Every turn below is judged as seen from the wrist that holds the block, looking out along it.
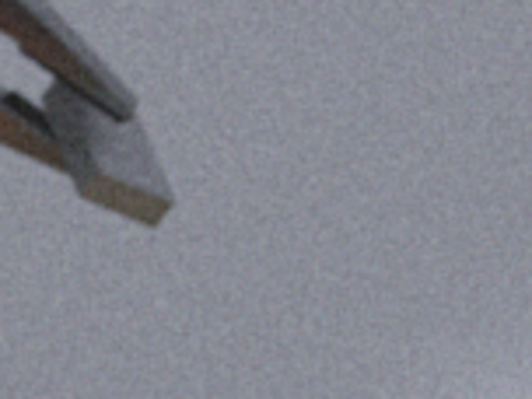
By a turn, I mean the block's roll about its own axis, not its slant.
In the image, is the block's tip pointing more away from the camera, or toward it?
toward
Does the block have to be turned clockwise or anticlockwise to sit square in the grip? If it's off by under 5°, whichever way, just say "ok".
clockwise
